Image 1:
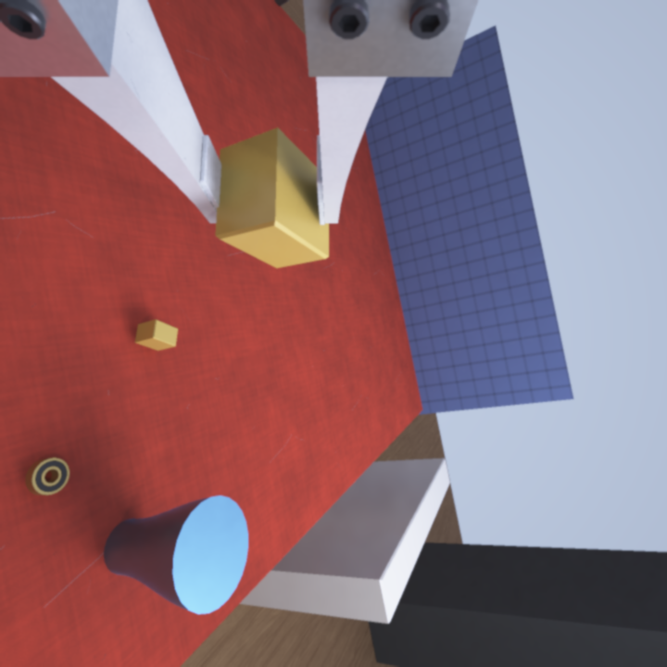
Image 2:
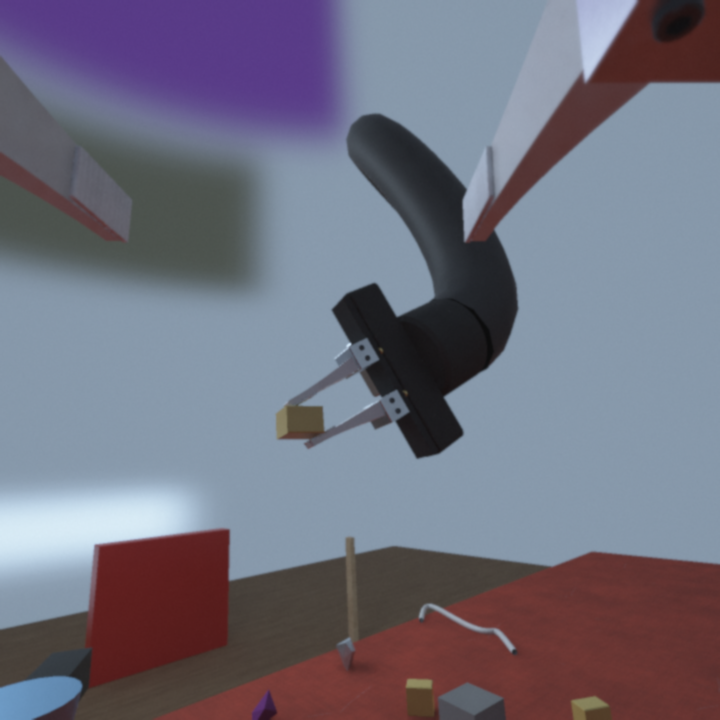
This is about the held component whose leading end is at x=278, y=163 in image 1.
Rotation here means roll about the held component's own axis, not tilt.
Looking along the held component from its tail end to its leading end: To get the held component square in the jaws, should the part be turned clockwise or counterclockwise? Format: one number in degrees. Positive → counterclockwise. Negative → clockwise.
-27.8
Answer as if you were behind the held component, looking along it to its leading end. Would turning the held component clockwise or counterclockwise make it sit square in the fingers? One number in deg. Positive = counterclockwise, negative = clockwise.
-27.8
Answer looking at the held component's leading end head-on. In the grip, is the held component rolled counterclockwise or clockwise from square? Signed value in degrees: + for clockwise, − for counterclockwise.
27.8
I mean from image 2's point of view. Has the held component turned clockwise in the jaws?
Yes
